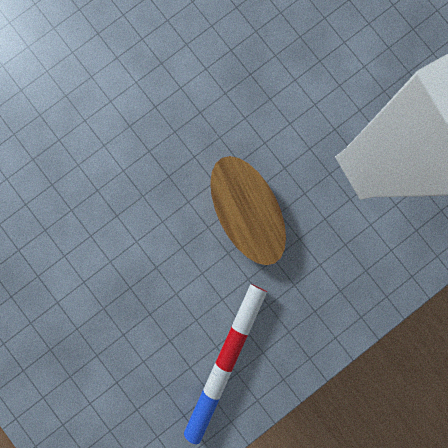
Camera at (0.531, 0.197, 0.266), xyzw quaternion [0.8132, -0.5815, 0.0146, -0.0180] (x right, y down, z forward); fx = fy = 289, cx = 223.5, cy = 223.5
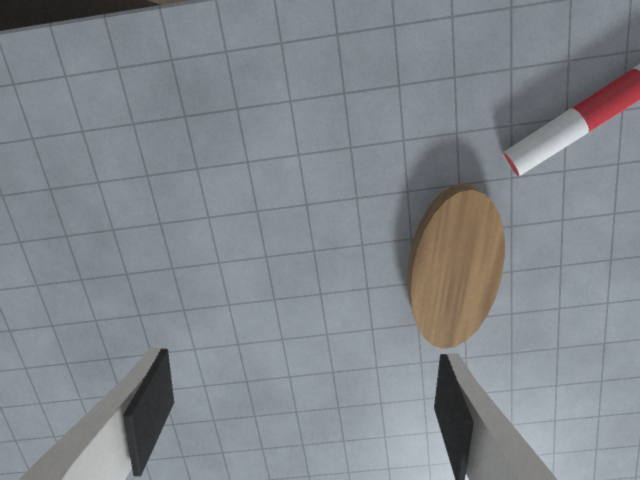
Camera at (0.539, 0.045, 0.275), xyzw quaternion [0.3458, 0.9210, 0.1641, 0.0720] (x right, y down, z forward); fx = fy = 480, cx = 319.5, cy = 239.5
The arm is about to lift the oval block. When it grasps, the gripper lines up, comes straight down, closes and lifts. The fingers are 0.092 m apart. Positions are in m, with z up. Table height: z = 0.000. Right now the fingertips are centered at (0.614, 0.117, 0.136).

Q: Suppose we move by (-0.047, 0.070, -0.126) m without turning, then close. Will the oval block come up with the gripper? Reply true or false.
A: true

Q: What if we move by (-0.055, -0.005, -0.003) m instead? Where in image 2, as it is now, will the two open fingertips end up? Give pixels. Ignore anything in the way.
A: (277, 267) and (564, 272)

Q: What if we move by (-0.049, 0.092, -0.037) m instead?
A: (424, 396) and (633, 401)

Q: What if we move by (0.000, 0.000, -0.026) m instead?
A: (191, 336) and (422, 340)

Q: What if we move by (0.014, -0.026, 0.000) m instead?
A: (89, 350) and (358, 355)
